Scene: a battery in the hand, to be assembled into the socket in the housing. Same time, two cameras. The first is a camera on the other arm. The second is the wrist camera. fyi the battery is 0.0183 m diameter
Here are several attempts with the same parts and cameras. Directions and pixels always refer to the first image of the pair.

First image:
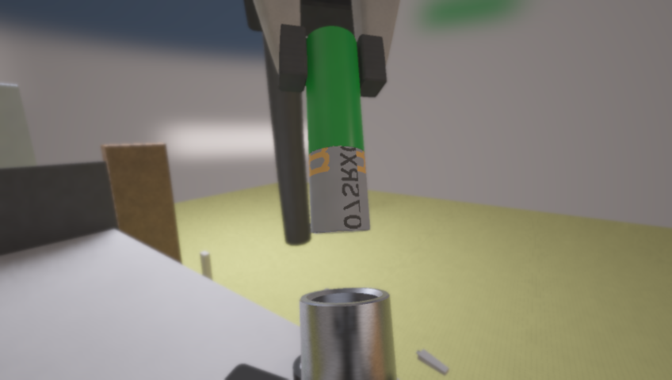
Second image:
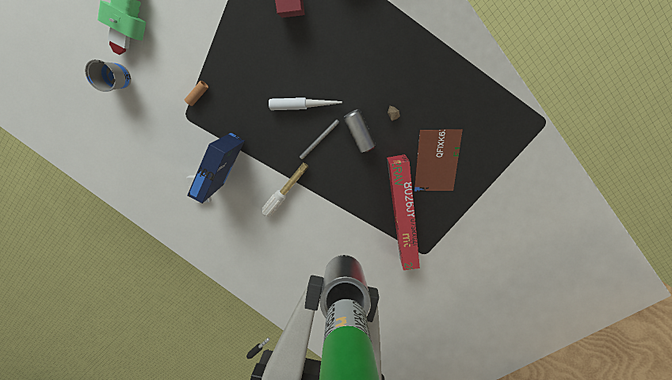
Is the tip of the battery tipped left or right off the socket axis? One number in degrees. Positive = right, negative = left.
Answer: 0.0

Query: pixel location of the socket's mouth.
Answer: (344, 294)

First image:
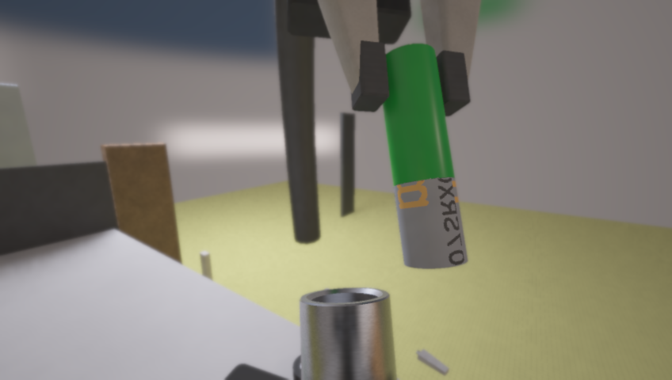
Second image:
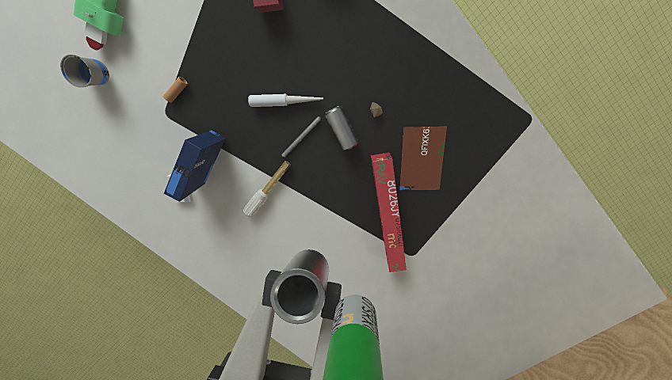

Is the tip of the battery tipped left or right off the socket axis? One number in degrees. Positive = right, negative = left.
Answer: 2.5

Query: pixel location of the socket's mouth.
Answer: (344, 294)

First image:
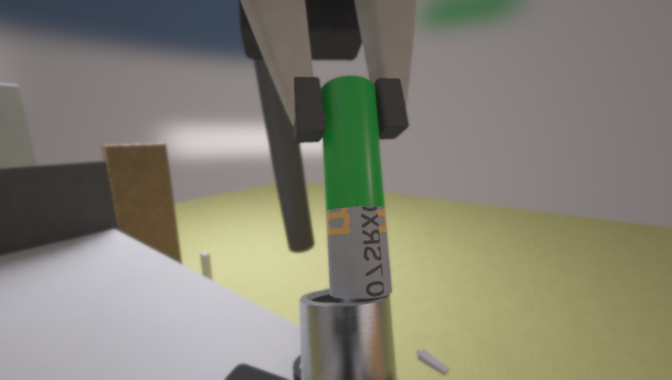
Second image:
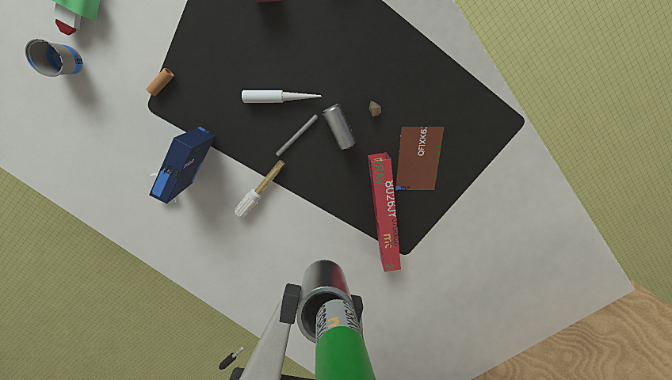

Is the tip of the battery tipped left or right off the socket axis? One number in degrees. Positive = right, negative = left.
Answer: 0.0

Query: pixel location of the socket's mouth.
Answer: (344, 294)

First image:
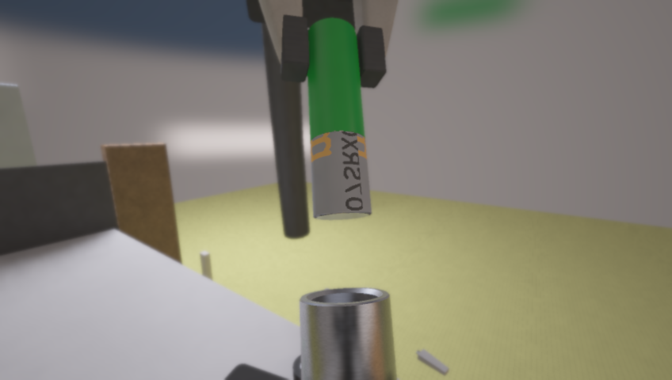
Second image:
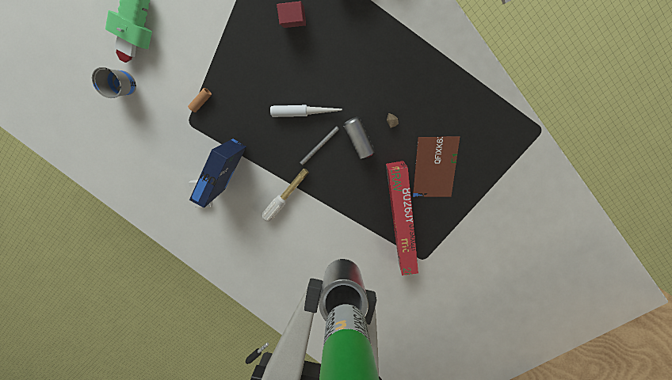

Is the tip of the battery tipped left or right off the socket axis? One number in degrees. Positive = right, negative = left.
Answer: 0.4

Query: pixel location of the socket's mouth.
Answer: (344, 294)

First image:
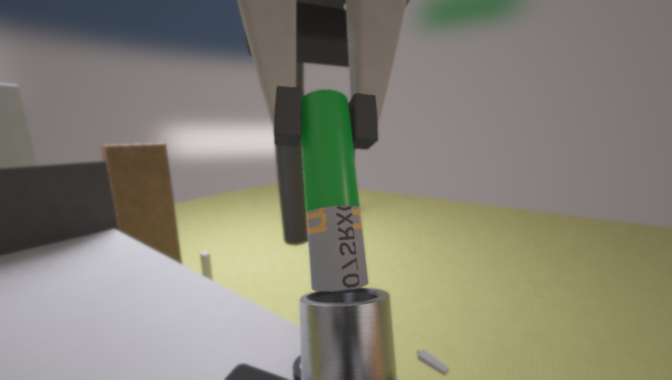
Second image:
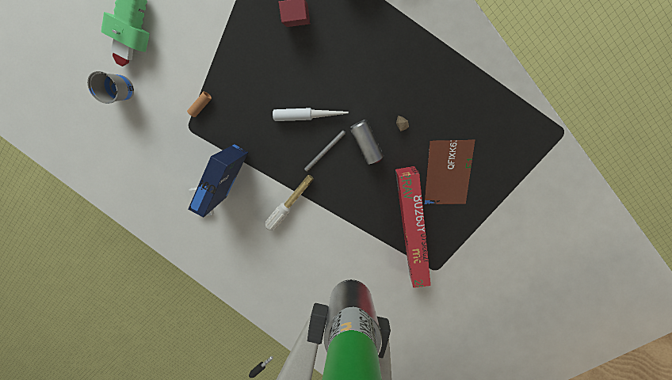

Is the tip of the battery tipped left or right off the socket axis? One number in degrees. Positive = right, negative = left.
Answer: 2.3

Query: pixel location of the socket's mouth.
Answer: (344, 294)
